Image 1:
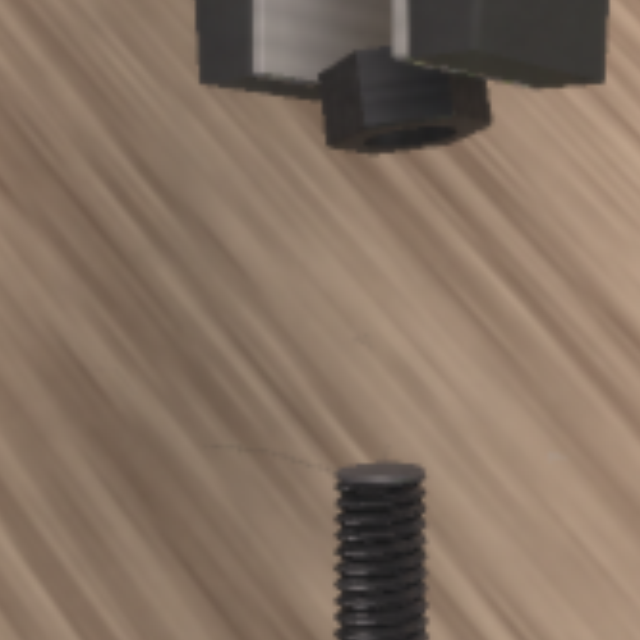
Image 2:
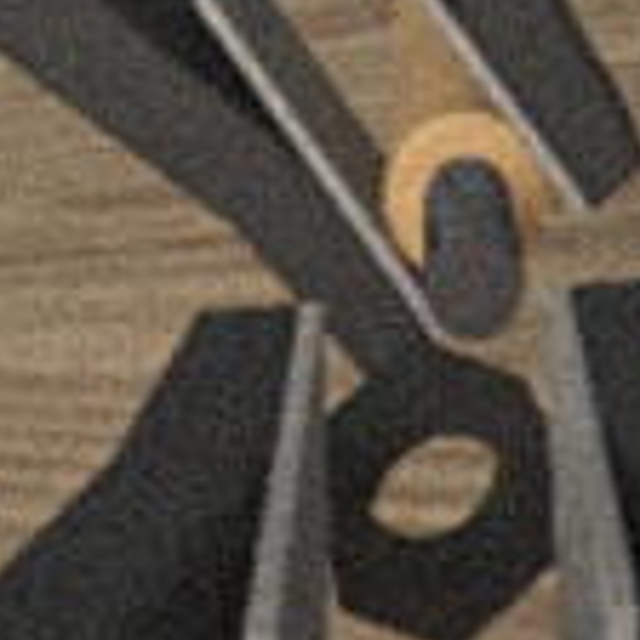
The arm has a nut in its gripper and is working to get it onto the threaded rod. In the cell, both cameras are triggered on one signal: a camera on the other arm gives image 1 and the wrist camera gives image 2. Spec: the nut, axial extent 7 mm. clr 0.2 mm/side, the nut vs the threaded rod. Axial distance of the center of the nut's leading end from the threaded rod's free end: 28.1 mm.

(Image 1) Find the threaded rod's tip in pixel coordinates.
(380, 469)
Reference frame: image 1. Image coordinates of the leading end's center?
(410, 137)
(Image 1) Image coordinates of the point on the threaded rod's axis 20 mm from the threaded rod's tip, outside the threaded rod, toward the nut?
(378, 231)
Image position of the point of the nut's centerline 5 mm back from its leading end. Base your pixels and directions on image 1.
(403, 82)
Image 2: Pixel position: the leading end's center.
(427, 460)
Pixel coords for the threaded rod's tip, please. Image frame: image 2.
(474, 289)
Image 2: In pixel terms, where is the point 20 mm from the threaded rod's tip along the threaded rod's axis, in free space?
(483, 402)
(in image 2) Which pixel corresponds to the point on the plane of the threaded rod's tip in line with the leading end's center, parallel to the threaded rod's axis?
(425, 289)
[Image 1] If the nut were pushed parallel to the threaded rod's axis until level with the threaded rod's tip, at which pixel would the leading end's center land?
(414, 473)
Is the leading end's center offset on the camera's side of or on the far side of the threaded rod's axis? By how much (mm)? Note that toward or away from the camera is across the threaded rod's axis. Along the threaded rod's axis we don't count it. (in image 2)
camera's side, 0.3 mm
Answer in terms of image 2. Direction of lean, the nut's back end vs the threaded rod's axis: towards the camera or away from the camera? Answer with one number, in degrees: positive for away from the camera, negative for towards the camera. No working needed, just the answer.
+1
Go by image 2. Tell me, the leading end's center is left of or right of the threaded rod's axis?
left
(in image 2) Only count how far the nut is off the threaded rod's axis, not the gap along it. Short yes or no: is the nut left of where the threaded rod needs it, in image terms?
Yes
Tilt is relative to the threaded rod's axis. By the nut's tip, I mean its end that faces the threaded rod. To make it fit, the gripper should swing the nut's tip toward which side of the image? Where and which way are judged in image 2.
Right
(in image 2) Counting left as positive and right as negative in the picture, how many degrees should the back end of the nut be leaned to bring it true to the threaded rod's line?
8°
